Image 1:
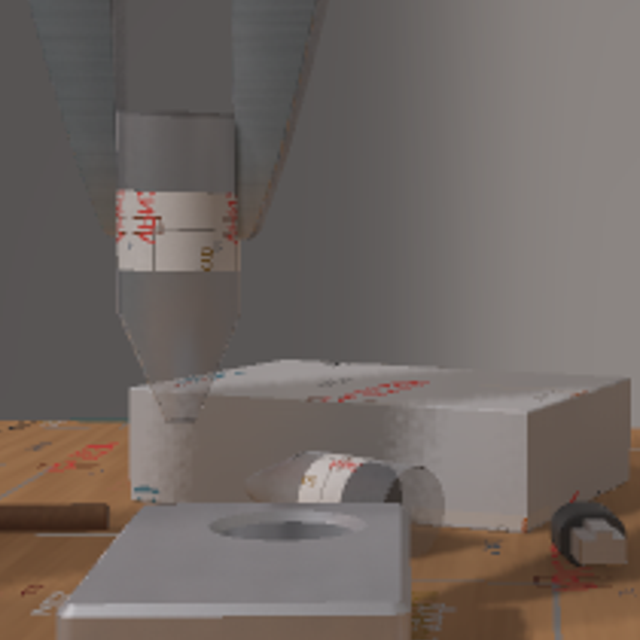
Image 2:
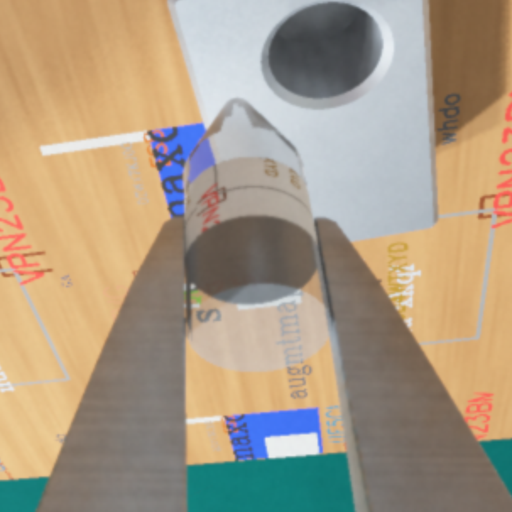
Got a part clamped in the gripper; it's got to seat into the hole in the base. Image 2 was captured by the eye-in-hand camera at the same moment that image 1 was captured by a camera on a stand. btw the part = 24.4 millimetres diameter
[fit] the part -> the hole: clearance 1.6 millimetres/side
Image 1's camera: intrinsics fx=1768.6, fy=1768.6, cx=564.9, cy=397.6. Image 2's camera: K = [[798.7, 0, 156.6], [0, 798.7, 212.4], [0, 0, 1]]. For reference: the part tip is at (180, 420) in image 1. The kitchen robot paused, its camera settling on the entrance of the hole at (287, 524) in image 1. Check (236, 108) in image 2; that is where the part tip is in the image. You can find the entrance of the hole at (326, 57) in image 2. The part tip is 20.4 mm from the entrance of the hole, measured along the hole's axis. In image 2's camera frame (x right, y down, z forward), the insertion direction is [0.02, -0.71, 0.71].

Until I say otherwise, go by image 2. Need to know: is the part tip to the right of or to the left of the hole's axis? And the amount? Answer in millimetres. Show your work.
Tip at (236, 108), hole at (326, 57)
Gap along the axis ≈ 20.4 mm
Pushed straight in, it lands at (232, 56)
Its miss has a component of 93.1 px left
Scale that way ≈ 4.21 px/mm
Offset = 93.1 / 4.21 = 22.1 mm
Answer: Left, 22.1 mm

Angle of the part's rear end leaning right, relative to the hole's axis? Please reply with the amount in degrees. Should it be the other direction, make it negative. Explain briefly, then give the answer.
Tip at (236, 108)
50 mm back along its center line: (253, 278)
If it were straight, that would be at (251, 279)
The difference has a component of 1.8 px right
At about 5.59 px/mm, that's 1.8 / 5.59 = 0.3 mm
Its rear end leans asin(0.3 / 50) = 0° that way
Answer: 0

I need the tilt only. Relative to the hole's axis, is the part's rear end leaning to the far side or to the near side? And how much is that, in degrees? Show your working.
Tip at (236, 108)
50 mm back along its center line: (253, 278)
If it were straight, that would be at (251, 279)
The difference has a component of 1.2 px to the near side
At about 3.63 px/mm, that's 1.2 / 3.63 = 0.3 mm
Its rear end leans asin(0.3 / 50) = 0° that way
Answer: 0°
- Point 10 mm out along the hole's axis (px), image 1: (287, 476)
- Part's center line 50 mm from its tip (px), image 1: (179, 173)
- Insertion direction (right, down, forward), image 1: [-0.01, 0.99, 0.12]
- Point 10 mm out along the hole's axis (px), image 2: (332, 81)
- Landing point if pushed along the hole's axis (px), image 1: (181, 519)
